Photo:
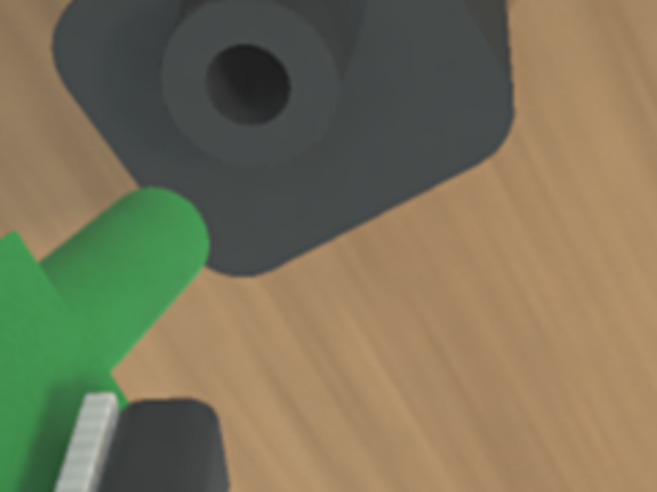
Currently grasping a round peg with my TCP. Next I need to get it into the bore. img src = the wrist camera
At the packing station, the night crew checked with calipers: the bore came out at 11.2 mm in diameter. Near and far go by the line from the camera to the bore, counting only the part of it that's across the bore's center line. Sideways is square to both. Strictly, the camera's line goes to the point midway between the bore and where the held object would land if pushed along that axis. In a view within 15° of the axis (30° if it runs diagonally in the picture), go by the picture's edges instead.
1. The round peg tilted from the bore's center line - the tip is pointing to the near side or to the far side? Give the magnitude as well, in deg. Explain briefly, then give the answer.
Tip at (160, 235)
30 mm back along its center line: (52, 336)
If it were straight, that would be at (90, 394)
The difference has a component of 36.4 px to the near side
At about 9.86 px/mm, that's 36.4 / 9.86 = 3.7 mm
Its back end leans asin(3.7 / 30) = 7° that way, so its tip points to the far side
So: Far side, 7 deg
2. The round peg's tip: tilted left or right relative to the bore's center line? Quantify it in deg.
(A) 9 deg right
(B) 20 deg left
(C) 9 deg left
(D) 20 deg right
A
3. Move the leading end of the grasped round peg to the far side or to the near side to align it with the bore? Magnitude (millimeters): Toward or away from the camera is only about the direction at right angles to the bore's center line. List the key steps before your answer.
Tip at (160, 235), bore at (248, 85)
Gap along the axis ≈ 43.8 mm
Pushed straight in, it lands at (226, 86)
Its miss has a component of 9.8 px to the far side
Scale that way ≈ 7.13 px/mm
Offset = 9.8 / 7.13 = 1.4 mm
So: Near side, 1.4 mm
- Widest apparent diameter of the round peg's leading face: 77 px
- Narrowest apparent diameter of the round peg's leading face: 69 px
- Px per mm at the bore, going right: 7.8
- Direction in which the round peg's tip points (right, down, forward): [0.10, -0.35, 0.93]
